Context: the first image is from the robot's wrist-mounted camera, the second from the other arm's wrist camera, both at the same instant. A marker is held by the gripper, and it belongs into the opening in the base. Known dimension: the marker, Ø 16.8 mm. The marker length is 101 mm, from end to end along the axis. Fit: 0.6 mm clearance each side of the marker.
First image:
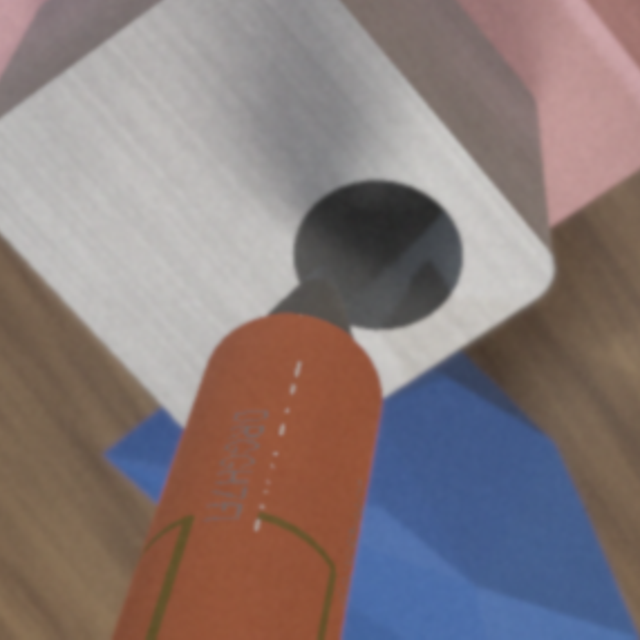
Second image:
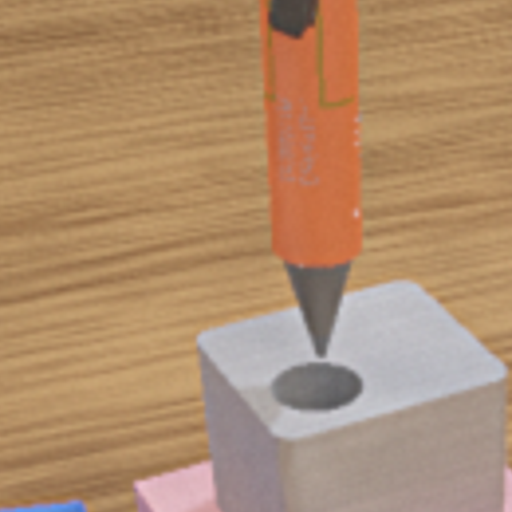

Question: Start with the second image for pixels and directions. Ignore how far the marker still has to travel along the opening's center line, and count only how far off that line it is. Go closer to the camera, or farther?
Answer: Closer.
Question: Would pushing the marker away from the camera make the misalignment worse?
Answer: Yes
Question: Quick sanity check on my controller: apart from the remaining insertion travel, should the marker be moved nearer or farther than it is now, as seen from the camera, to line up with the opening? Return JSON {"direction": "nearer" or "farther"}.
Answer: {"direction": "nearer"}
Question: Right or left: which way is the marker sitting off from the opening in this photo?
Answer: right
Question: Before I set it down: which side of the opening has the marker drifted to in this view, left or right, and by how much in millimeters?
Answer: Right, 1 millimeter
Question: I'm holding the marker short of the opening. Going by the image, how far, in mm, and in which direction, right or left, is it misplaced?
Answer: 1 mm, right
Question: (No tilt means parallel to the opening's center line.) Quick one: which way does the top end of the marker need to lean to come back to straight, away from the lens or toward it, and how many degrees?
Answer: Toward the lens, 3.4°
